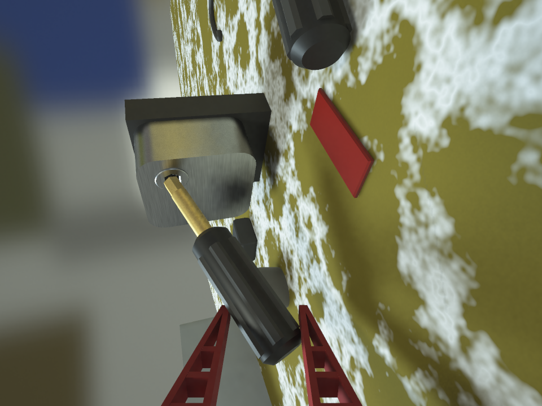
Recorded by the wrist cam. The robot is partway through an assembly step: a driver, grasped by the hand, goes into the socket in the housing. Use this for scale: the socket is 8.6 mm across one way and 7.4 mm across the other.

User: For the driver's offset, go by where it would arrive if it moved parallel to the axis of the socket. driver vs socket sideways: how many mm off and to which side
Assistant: 1 mm, left
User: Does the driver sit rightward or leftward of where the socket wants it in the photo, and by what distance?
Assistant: Leftward, 1 mm
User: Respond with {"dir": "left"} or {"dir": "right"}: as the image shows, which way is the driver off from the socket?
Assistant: {"dir": "left"}
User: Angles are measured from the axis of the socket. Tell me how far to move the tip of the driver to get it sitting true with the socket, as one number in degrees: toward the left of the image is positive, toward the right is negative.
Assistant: -20°
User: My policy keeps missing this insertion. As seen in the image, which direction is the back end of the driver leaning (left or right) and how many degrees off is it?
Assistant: Right, 20 degrees
